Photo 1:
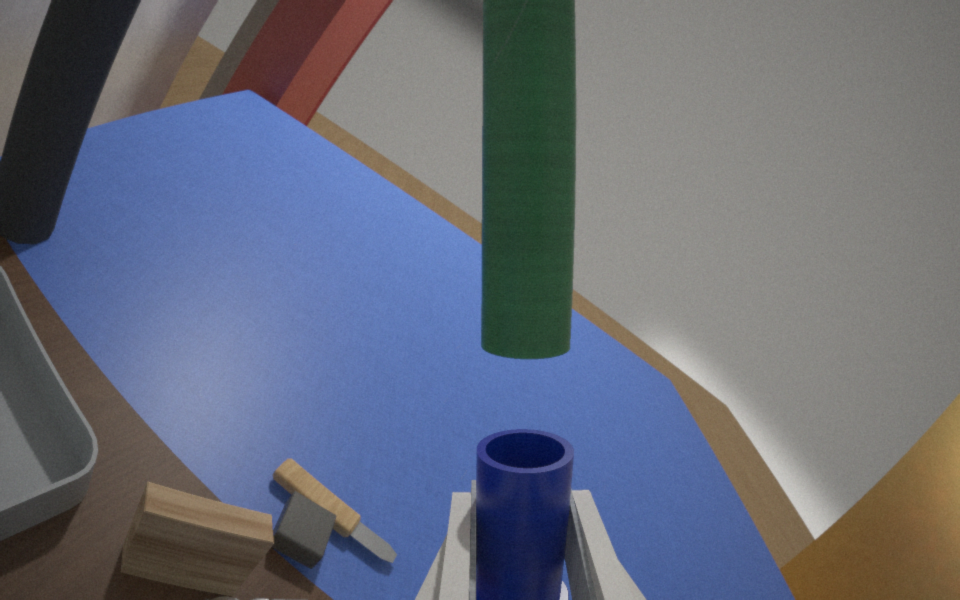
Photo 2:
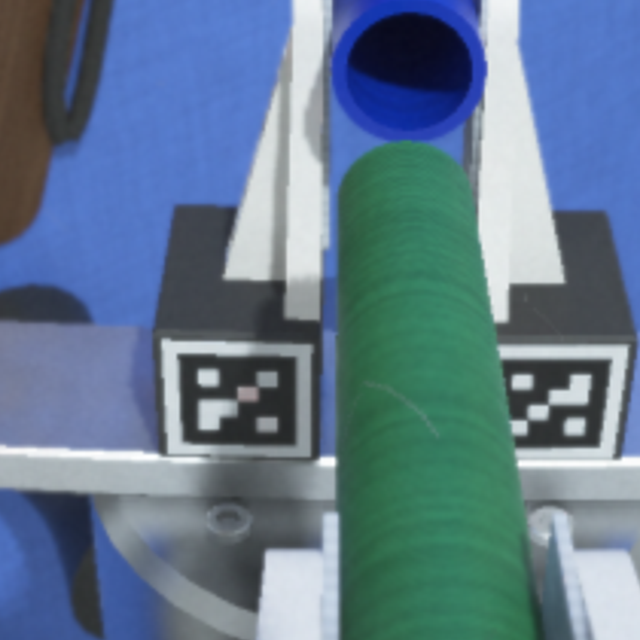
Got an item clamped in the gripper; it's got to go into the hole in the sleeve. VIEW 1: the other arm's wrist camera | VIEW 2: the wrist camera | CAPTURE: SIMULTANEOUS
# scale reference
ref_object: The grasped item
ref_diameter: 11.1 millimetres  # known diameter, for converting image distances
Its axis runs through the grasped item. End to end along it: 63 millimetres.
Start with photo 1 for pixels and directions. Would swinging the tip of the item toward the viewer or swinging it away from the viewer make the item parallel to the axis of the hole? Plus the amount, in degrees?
0 degrees

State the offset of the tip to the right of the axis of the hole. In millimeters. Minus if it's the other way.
0

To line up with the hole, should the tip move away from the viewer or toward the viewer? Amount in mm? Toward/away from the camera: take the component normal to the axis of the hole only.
5 mm away

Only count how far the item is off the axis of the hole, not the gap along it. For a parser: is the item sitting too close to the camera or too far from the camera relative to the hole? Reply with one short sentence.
It is too close to the camera.
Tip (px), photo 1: (525, 346)
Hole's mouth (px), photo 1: (525, 449)
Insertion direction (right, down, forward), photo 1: [-0.01, 0.98, 0.22]
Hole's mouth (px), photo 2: (409, 72)
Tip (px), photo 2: (404, 203)
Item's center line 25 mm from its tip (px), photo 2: (418, 363)
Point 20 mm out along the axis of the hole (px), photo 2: (419, 165)
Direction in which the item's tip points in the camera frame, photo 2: [0.00, -0.33, 0.95]
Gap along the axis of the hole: 17 mm
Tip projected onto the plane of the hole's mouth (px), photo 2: (398, 122)
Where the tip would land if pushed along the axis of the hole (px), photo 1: (521, 465)
